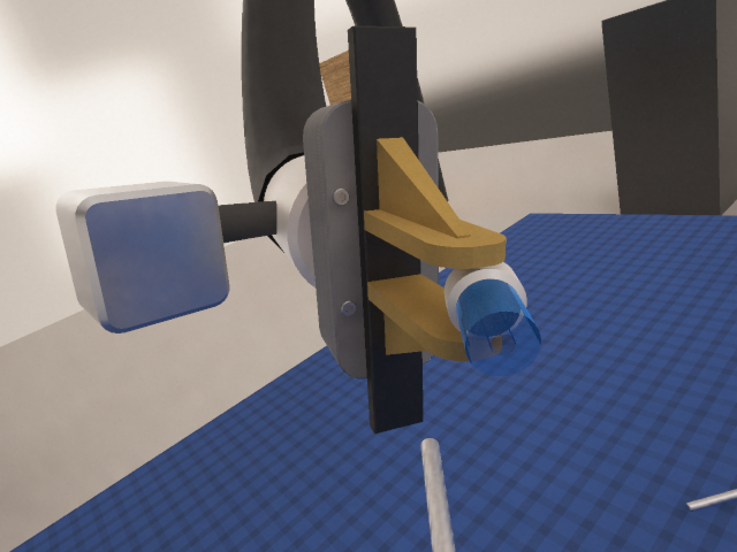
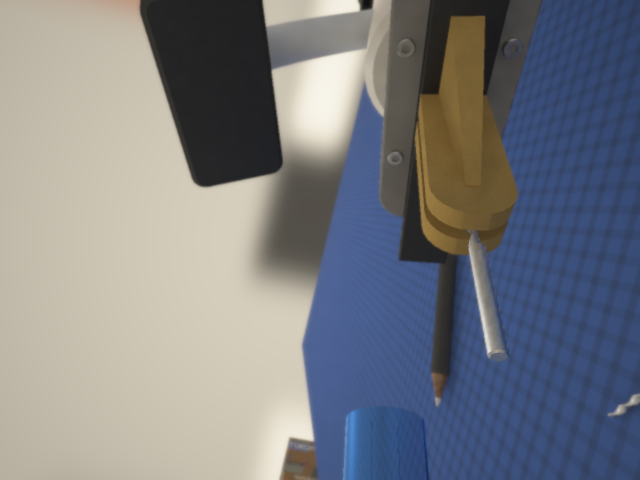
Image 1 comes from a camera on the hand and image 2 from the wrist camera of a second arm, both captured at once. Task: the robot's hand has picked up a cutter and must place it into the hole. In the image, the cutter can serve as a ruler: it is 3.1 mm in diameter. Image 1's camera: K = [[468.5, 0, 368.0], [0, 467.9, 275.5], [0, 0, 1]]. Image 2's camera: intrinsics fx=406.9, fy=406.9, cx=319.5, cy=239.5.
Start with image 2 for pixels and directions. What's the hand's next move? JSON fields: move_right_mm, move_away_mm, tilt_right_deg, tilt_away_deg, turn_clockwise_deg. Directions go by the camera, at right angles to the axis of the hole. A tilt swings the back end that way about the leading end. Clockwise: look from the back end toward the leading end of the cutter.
{"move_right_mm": -18.4, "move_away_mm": 8.6, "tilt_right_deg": -2, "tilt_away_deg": -2, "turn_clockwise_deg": 0}
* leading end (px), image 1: (429, 443)
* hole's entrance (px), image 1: (502, 344)
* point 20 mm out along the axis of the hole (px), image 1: (534, 423)
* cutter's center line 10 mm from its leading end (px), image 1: (436, 491)
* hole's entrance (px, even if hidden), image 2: (384, 422)
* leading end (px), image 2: (499, 357)
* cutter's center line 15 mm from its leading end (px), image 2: (483, 281)
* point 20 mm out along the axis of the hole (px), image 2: (383, 318)
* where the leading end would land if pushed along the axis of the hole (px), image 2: (508, 398)
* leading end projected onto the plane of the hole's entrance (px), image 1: (427, 419)
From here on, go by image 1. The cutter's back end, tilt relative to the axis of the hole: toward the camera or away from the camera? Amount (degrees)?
away, 3 degrees
